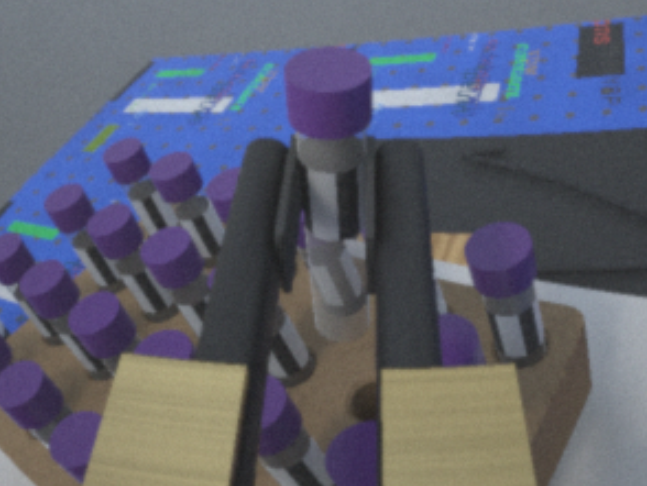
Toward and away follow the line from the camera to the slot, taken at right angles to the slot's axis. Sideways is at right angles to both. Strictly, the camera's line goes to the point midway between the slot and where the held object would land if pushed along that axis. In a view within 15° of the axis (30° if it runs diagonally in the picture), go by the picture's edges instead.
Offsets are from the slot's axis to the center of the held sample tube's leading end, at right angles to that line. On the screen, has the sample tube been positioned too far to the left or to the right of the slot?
It has been positioned too far to the right.
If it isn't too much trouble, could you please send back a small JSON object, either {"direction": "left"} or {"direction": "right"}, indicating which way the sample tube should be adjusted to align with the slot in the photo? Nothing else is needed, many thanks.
{"direction": "left"}
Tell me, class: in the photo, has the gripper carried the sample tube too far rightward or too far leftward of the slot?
It has carried it too far rightward.
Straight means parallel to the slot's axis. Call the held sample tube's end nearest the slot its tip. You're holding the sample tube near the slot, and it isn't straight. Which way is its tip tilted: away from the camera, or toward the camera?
away
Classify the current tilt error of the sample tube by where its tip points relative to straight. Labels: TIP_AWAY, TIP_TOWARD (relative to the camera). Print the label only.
TIP_AWAY
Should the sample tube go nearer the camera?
Yes
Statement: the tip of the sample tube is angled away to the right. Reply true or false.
false
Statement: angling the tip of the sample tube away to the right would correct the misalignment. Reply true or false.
true
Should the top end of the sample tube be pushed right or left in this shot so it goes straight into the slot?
Left.
